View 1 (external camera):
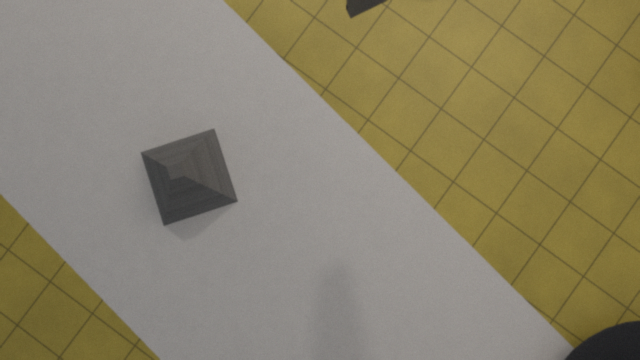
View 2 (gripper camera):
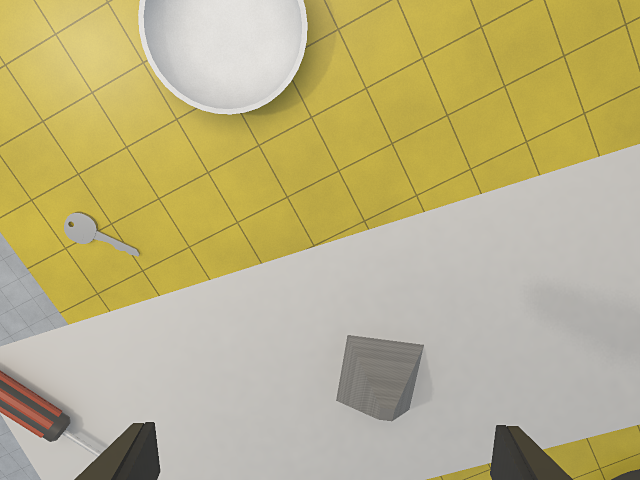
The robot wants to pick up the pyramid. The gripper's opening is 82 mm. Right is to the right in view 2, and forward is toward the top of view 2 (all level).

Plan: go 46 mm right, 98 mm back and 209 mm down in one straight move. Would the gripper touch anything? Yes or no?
No
